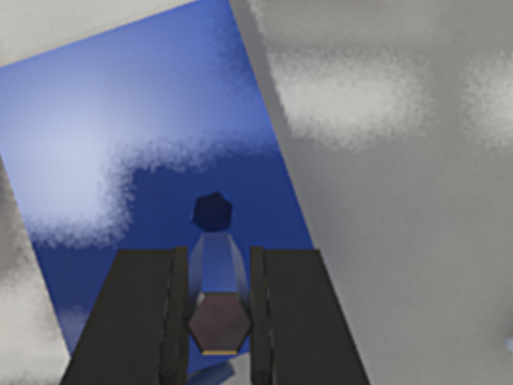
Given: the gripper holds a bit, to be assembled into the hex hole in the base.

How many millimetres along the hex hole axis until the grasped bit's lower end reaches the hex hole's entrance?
Can't tell exactly from nearly end-on: roughly 17 to 33 mm. A look from the side would help.
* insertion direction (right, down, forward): [-0.01, 0.02, 1.00]
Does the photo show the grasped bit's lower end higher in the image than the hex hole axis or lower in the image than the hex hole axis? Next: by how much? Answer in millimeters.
lower, 2 mm
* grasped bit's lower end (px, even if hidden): (215, 254)
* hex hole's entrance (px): (212, 213)
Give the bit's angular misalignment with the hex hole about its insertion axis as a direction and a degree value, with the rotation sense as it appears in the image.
clockwise 19 deg
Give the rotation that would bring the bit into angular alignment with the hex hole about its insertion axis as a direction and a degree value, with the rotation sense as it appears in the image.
anticlockwise 19 deg
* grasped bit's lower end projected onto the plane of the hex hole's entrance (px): (216, 226)
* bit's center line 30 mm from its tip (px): (218, 307)
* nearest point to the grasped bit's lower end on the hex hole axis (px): (210, 238)
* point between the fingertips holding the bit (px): (219, 296)
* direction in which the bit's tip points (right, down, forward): [-0.03, 0.03, 1.00]
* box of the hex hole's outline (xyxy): [192, 192, 233, 234]
